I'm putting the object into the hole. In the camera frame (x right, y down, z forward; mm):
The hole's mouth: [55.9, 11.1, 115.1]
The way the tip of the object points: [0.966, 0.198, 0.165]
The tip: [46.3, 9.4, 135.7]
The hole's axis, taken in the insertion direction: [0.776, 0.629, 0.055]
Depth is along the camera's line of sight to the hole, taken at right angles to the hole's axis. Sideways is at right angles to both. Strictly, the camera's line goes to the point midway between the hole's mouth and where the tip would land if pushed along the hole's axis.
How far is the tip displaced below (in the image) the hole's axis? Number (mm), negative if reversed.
8.7
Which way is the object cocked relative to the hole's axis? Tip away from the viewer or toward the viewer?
away
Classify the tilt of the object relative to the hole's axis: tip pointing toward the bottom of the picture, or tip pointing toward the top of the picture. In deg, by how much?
25° up
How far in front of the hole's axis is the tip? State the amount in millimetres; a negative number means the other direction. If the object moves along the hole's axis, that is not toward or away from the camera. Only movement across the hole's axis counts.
-19.8
